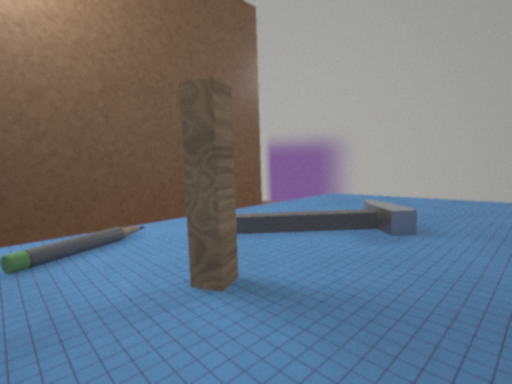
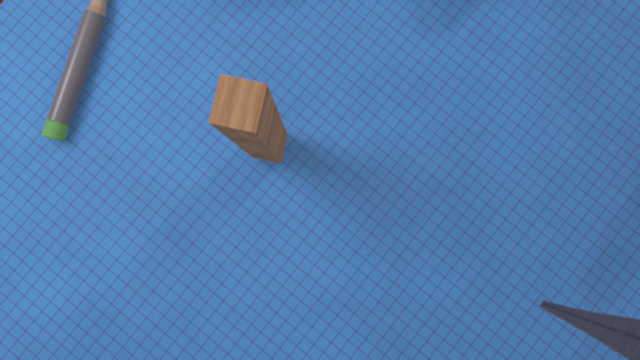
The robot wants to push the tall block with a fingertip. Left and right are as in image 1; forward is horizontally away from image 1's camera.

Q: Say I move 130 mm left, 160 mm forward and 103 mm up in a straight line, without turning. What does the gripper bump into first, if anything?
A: Nothing
